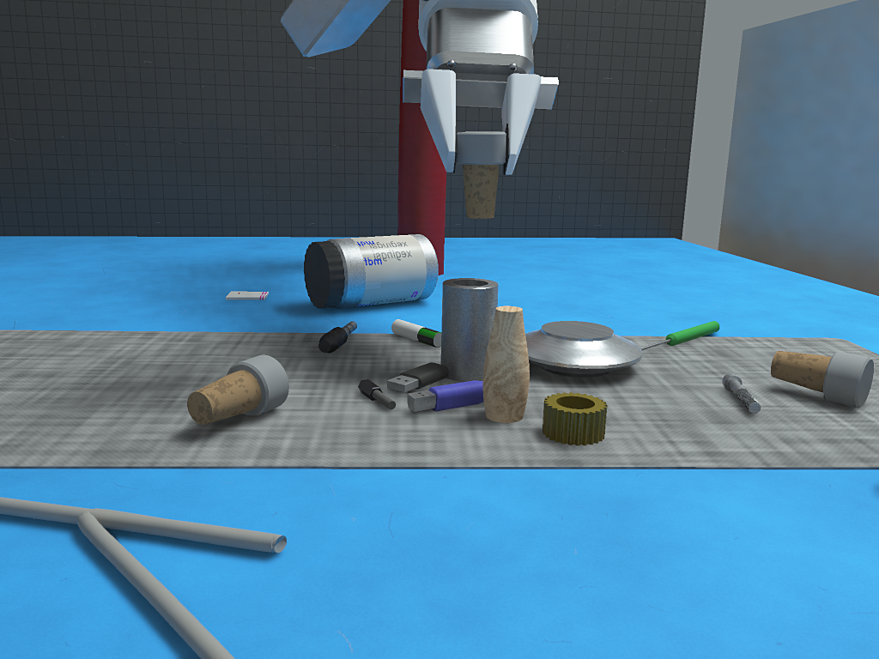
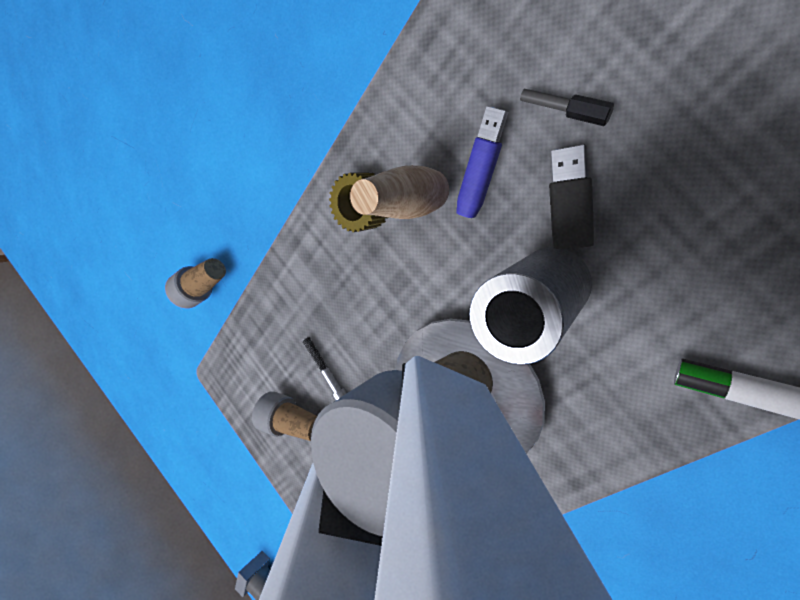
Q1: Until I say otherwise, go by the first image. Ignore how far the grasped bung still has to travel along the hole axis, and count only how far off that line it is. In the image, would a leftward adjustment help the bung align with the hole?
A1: Yes
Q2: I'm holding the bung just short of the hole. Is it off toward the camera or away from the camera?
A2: It's off away from the camera.
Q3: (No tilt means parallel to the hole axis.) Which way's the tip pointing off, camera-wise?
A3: Away from the camera.
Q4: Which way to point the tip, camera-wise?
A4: Toward the camera.
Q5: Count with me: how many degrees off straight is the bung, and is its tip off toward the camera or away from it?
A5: 2 degrees, away from the camera.
